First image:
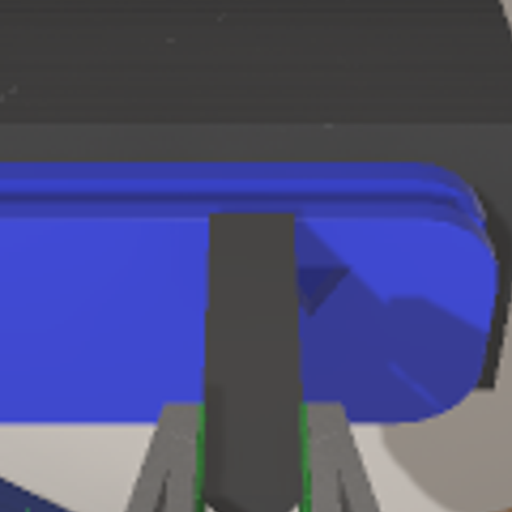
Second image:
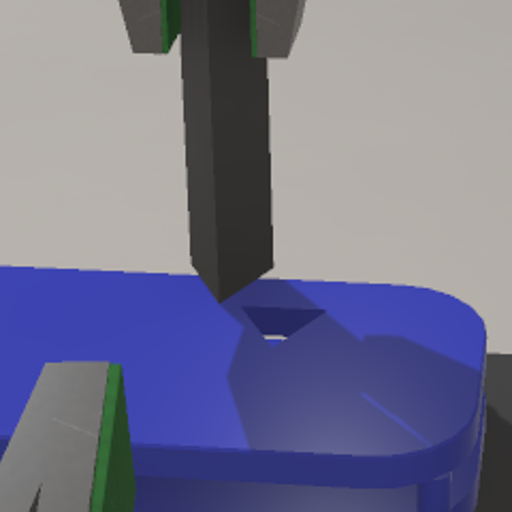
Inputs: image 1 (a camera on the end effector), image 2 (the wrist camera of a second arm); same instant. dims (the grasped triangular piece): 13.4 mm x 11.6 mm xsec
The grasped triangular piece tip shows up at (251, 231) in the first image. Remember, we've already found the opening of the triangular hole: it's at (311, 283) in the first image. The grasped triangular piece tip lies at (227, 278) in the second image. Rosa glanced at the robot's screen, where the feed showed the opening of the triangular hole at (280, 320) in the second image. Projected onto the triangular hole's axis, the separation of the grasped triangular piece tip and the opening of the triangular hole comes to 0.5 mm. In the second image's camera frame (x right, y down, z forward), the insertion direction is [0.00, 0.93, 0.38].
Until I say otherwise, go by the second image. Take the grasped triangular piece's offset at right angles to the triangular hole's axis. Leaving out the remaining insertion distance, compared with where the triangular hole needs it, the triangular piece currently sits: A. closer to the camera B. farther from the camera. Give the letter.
B

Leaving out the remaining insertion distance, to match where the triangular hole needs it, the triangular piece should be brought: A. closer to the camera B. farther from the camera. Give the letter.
A

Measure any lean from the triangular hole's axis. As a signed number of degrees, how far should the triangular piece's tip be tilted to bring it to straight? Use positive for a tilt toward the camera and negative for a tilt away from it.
+2°

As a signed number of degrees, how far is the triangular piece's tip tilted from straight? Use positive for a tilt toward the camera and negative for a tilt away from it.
-2°

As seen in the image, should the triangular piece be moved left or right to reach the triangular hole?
Right

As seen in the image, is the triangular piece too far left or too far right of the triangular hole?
Too far left

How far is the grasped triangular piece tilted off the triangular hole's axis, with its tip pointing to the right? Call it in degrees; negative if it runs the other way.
0

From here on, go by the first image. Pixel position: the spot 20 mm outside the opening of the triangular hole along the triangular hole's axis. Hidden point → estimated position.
(316, 370)

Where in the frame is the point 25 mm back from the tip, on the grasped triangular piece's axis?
(252, 345)

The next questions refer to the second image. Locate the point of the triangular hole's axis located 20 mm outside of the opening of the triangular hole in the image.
(277, 202)

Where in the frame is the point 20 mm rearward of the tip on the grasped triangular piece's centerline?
(223, 165)

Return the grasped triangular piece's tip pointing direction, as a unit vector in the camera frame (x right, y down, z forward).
[0.00, 0.91, 0.41]

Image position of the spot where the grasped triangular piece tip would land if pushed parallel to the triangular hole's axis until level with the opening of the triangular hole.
(228, 280)

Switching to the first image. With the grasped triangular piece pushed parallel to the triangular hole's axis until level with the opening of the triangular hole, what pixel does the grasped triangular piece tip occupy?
(251, 229)
